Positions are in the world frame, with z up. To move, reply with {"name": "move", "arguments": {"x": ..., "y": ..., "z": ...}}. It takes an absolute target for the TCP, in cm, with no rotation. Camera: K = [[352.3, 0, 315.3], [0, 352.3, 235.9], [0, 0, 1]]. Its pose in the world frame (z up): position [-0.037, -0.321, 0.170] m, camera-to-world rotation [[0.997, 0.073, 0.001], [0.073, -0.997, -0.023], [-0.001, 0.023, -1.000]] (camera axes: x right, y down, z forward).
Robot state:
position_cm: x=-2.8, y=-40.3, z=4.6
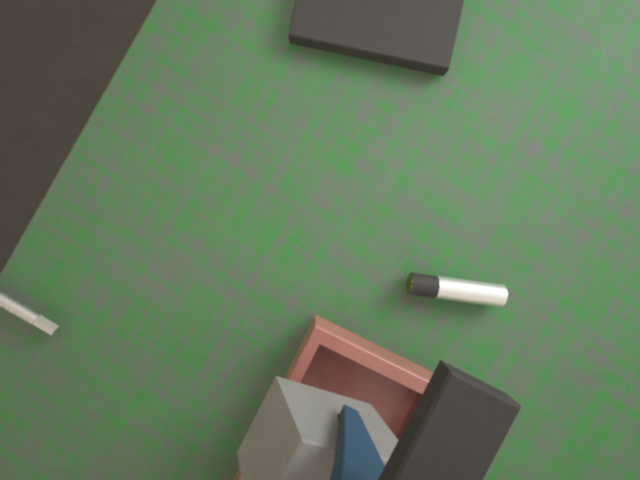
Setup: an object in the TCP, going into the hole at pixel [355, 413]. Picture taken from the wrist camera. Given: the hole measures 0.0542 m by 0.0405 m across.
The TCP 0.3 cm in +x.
{"name": "move", "arguments": {"x": -2.5, "y": -40.3, "z": 4.6}}
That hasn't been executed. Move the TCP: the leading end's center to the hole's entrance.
{"name": "move", "arguments": {"x": -0.8, "y": -40.2, "z": 3.5}}
